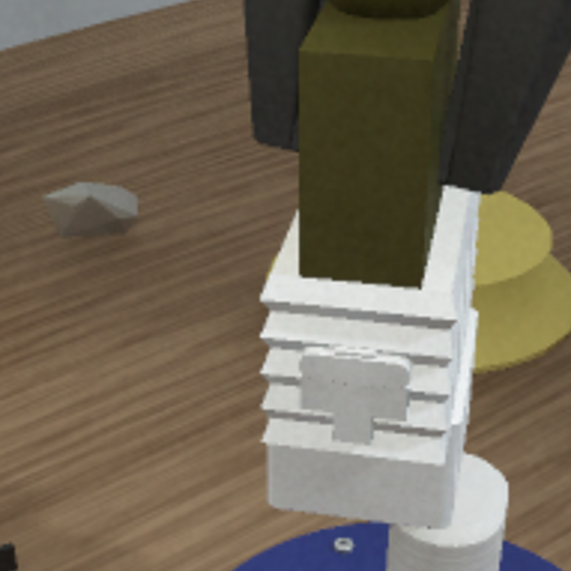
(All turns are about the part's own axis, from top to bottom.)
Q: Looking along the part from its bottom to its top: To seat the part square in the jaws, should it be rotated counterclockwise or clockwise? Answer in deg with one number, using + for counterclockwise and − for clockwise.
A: 18
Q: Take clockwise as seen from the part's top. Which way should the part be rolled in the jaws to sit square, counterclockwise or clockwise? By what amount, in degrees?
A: clockwise, 18 degrees
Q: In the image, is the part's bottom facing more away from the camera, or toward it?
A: away
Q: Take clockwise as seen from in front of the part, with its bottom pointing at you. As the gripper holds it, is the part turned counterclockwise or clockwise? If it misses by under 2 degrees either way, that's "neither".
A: clockwise
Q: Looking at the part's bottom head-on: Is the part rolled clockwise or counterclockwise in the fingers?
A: clockwise
